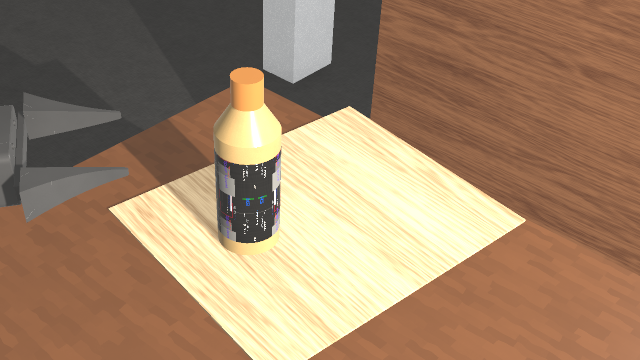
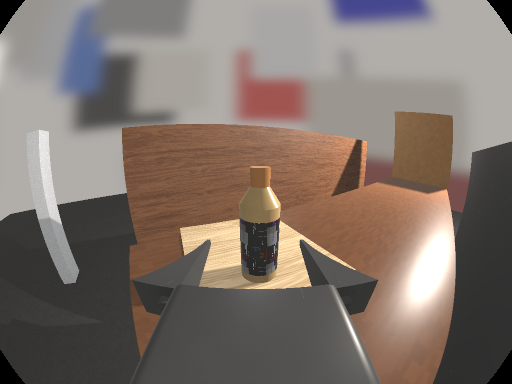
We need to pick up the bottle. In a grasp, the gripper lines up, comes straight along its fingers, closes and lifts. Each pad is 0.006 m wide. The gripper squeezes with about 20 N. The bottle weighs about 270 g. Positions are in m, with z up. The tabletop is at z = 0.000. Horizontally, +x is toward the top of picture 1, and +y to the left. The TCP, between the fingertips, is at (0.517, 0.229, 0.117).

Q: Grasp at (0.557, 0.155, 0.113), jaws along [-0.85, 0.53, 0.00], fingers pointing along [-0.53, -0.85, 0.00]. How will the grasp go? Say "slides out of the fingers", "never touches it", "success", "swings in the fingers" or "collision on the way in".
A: never touches it
